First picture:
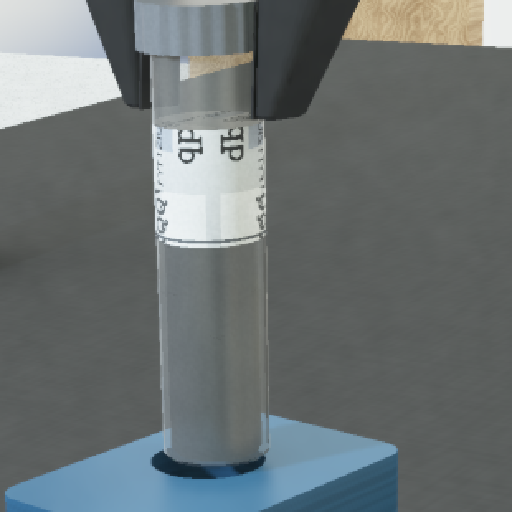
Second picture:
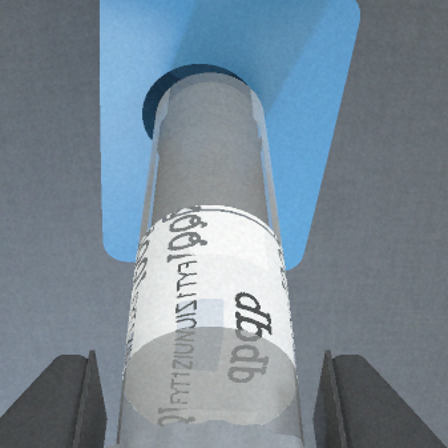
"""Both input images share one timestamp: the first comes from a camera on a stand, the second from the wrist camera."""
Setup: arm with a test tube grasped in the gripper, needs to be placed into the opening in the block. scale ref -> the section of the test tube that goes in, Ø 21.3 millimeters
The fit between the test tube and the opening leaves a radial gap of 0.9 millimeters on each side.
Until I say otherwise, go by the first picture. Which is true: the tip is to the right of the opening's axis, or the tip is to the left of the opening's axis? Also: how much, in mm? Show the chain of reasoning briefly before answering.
Tip at (216, 452), opening at (208, 459)
Gap along the axis ≈ 1.9 mm
Pushed straight in, it lands at (216, 461)
Its miss has a component of 8.8 px to the right
Scale that way ≈ 4.98 px/mm
Offset = 8.8 / 4.98 = 1.8 mm
Final answer: Right, 1.8 mm

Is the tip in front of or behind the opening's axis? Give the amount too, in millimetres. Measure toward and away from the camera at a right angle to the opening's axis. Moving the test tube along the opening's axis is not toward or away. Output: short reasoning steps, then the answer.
The first picture: tip at (216, 452), opening at (208, 459)
The second picture: tip at (210, 118), opening at (200, 115)
Let g be the gap along the axis, d the offset away from the first picture's camera, and s the offset to the right in the first picture
s ≈ 1.8 mm
In the first picture it looks 1.5 mm out along the axis: 0.95 g + 0.33 d = 1.5
In the second picture it looks 0.6 mm out along the axis: 0.47 g - 0.69 d - 0.55 s = 0.6
Solving: g = 1.9 mm, d = -1.0 mm
Final answer: In front, 1.0 mm
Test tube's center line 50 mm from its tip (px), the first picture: (210, 207)
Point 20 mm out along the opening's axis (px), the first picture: (205, 364)
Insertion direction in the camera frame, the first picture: [0.05, 0.95, 0.32]
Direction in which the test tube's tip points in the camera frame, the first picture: [0.05, 0.95, 0.32]
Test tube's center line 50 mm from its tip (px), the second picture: (210, 290)
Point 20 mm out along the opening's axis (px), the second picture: (198, 168)
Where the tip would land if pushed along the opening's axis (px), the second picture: (210, 114)
